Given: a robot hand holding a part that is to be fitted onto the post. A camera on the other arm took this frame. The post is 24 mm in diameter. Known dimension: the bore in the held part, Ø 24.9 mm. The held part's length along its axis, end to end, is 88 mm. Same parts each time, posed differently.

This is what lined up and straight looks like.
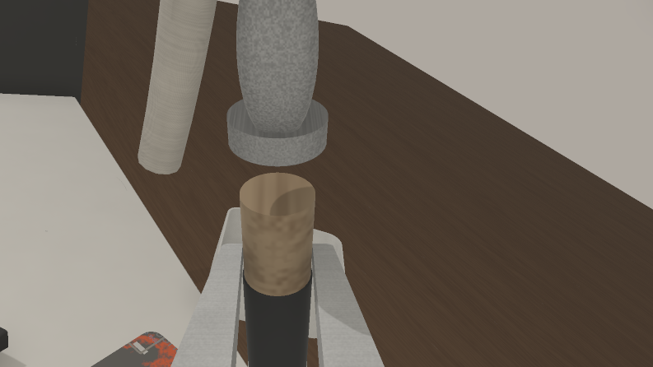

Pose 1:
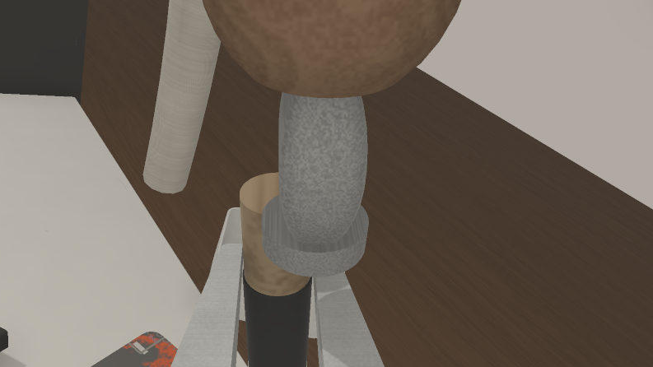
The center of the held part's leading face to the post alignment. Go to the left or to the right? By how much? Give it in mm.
11 mm left

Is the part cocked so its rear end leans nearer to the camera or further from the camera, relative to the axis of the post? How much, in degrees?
0°

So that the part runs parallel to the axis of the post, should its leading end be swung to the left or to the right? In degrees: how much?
0°

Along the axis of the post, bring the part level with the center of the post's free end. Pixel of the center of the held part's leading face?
(313, 242)

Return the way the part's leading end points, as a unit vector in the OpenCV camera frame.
[0.00, 0.77, 0.64]

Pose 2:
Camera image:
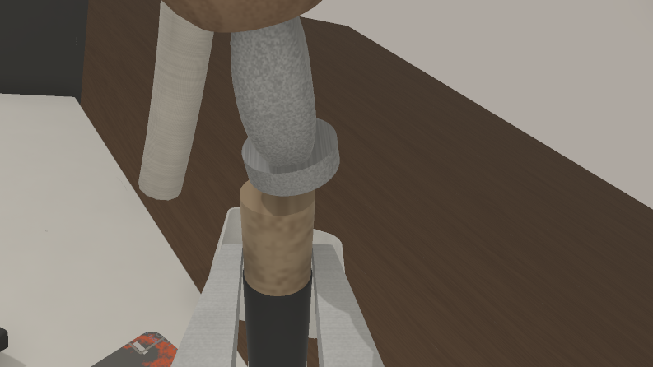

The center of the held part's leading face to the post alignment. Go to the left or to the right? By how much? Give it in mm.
5 mm left

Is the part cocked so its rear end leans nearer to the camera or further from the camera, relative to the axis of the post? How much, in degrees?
5° nearer

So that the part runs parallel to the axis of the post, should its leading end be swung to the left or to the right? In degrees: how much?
11° left

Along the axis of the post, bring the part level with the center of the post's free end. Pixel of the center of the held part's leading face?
(292, 189)

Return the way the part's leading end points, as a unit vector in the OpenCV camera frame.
[0.19, 0.69, 0.69]

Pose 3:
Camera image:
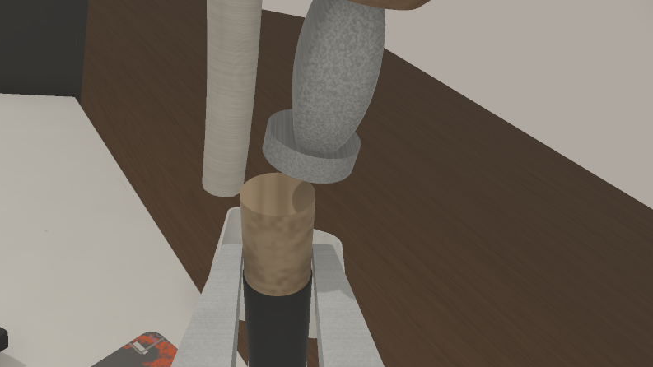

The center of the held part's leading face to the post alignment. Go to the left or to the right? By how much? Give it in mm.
9 mm left

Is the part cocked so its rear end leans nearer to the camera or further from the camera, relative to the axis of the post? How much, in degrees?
0°

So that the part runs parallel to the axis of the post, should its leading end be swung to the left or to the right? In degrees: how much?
12° right

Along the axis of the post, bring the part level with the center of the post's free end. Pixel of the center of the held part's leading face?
(306, 185)

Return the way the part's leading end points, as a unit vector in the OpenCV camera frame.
[-0.20, 0.74, 0.64]

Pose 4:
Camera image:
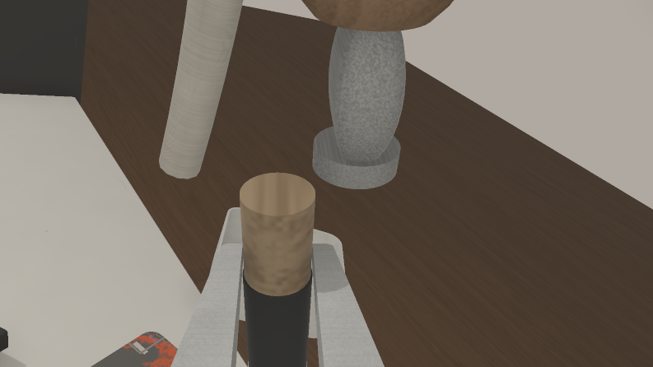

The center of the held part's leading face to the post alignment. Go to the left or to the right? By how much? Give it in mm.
24 mm left

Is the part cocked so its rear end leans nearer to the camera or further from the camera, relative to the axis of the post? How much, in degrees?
0°

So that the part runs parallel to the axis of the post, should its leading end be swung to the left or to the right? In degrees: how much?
0°

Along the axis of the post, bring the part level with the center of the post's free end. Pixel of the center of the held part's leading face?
(354, 166)

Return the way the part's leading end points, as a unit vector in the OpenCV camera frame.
[0.00, 0.77, 0.64]

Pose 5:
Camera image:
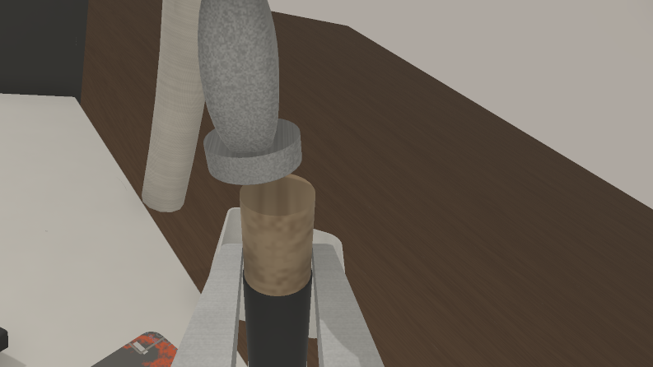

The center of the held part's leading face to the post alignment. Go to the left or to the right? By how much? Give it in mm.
7 mm right

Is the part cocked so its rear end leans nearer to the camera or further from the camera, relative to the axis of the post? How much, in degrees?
5° further

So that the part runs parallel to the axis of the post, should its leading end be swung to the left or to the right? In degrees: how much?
5° left

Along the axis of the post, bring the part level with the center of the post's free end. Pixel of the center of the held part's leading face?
(256, 191)

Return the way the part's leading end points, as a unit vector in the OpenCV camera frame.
[0.09, 0.81, 0.58]

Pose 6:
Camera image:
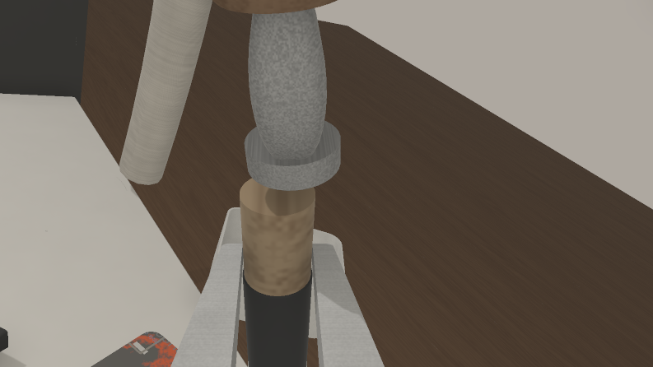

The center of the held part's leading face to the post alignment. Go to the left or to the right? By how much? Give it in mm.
5 mm left

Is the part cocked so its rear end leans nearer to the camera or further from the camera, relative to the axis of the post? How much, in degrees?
2° nearer

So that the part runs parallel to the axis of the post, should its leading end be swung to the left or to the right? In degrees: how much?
5° left

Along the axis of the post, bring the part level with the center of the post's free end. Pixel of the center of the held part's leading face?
(293, 188)

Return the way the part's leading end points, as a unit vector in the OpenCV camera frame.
[0.08, 0.74, 0.66]

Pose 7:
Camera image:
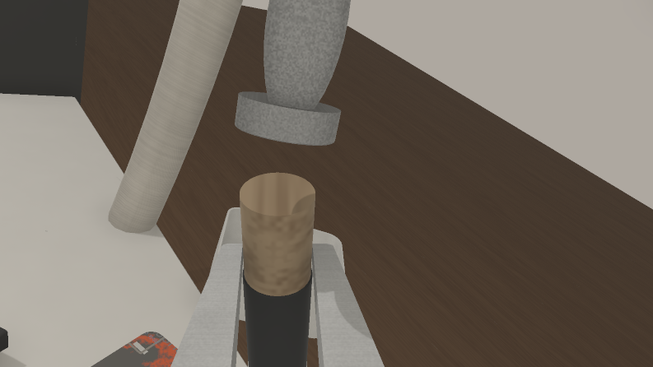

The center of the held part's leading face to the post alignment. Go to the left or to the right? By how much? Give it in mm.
2 mm left

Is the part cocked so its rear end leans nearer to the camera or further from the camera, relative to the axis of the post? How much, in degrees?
18° further

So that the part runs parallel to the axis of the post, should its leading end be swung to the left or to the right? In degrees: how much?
9° right

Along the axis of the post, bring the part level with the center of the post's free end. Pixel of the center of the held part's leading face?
(284, 198)

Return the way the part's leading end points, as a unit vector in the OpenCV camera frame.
[-0.16, 0.91, 0.37]
